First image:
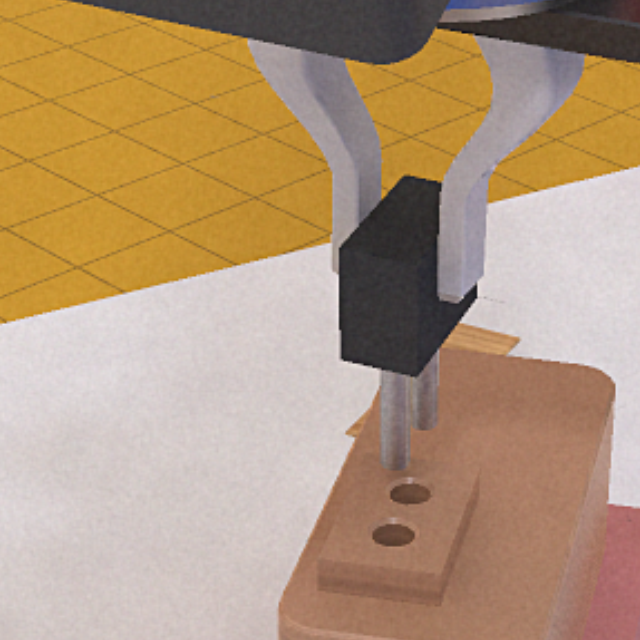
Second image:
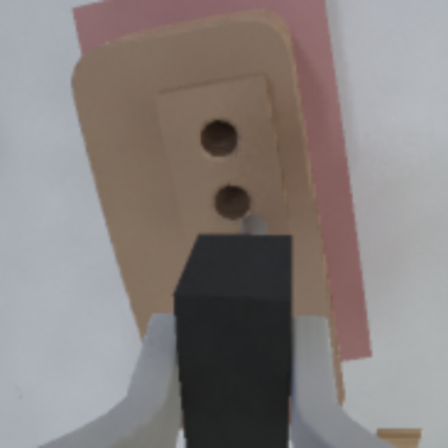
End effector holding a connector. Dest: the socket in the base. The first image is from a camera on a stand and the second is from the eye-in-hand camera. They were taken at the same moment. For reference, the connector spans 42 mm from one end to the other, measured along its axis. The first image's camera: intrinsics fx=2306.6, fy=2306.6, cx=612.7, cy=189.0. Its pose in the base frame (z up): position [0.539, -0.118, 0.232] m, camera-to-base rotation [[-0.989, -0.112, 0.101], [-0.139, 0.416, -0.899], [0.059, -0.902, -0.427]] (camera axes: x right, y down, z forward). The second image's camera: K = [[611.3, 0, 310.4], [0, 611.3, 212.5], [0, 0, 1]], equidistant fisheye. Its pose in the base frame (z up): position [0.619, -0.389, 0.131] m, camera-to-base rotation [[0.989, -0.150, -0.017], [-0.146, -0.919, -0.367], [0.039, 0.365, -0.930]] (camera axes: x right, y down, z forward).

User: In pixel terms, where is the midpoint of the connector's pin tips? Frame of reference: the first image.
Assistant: (409, 441)
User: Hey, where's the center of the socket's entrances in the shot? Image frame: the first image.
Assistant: (402, 510)
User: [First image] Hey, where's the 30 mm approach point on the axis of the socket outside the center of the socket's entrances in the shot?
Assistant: (405, 345)
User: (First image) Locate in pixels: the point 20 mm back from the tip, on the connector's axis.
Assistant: (410, 339)
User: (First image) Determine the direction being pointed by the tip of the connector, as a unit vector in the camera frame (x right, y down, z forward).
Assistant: [-0.05, 0.87, 0.49]
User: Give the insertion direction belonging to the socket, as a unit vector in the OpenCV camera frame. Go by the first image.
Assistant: [-0.06, 0.90, 0.43]
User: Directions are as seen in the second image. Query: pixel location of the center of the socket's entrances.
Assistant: (225, 172)
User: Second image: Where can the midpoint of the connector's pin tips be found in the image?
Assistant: (253, 258)
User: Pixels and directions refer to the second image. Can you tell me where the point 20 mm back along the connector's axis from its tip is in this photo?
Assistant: (246, 308)
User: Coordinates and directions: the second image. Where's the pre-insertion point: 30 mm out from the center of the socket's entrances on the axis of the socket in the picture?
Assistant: (204, 243)
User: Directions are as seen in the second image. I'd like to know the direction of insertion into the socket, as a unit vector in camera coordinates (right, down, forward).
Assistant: [-0.04, -0.37, 0.93]
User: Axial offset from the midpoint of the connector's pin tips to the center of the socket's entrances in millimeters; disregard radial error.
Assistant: 3 mm
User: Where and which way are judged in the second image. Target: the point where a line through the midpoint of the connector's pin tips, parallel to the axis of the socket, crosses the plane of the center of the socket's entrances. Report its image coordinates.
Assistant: (254, 251)
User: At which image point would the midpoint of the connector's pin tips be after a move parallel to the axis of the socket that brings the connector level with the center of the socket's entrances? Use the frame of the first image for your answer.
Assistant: (409, 456)
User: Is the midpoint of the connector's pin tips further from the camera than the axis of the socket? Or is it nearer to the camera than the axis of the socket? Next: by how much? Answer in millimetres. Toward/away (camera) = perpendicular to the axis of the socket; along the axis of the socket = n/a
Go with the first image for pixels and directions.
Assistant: 16 mm further
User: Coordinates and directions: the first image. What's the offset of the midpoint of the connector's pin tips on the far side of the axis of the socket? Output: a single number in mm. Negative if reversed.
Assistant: 16
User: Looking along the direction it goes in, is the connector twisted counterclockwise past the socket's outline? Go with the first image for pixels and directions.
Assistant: No.
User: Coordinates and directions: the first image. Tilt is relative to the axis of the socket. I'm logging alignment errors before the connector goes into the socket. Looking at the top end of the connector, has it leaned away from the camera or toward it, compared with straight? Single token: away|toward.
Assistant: toward
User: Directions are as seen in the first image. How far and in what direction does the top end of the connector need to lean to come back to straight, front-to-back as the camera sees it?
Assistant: 4° away from the camera
